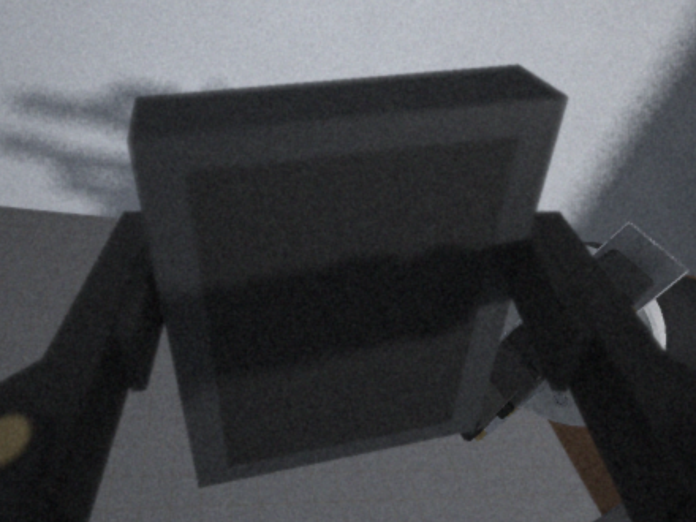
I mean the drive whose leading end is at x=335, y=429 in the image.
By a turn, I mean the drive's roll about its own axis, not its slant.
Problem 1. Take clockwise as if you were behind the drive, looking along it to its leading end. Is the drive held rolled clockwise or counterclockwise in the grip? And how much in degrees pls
counterclockwise, 11°
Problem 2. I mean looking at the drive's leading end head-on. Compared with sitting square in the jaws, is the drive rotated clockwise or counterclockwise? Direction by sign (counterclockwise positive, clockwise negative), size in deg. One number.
-11
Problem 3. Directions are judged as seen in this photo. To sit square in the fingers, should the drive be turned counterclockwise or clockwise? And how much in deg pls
clockwise, 11°
